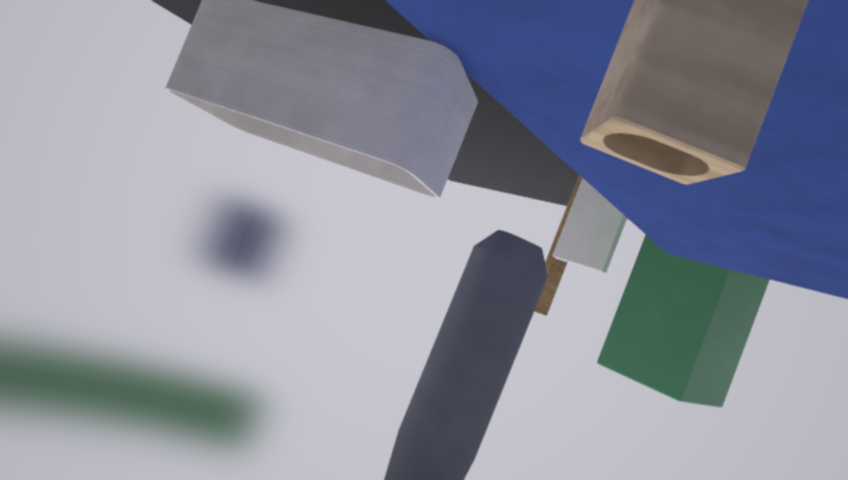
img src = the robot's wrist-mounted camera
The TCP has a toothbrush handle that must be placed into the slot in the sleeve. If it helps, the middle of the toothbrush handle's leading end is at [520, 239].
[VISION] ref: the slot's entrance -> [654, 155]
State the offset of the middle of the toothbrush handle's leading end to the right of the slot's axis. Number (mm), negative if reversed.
-15.5
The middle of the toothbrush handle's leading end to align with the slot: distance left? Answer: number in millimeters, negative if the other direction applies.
-15.5
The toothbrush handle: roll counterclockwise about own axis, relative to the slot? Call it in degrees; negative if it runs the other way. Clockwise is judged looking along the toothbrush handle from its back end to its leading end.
-20.2
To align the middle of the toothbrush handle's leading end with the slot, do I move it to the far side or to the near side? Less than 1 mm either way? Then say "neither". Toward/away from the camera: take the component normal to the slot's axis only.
far side
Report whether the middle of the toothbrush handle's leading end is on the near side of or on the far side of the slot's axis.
near side
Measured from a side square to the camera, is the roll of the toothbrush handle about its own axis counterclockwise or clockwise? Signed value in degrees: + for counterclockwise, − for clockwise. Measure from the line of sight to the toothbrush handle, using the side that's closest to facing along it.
-31.5
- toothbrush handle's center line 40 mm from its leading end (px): [427, 466]
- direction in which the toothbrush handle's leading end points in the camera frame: [0.38, -0.92, 0.03]
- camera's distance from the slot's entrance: 9.4 cm
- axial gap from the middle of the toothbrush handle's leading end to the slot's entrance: 22.9 mm
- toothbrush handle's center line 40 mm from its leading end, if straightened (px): [431, 467]
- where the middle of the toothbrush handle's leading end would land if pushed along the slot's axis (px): [569, 111]
